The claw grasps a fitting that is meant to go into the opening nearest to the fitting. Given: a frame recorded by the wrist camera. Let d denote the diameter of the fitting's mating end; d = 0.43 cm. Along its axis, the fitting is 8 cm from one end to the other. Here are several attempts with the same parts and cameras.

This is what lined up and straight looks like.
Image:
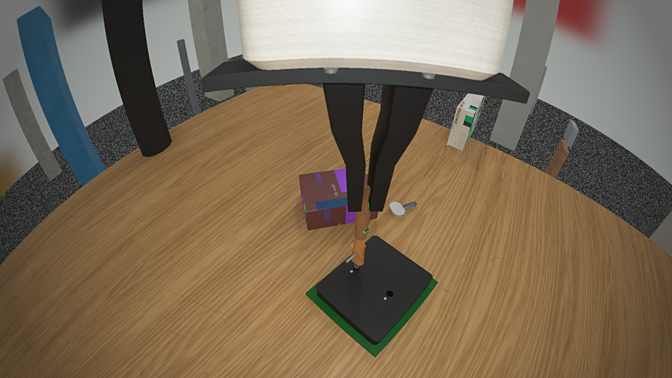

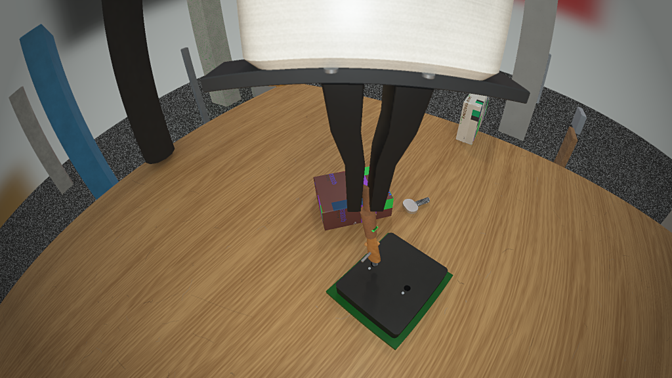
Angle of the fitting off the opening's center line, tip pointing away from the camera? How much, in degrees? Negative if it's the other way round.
2

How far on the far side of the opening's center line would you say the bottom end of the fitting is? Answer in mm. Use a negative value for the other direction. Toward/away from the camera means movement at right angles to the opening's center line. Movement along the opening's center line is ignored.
-4
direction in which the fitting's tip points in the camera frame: [0.17, 0.71, 0.68]
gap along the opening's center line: 6 mm
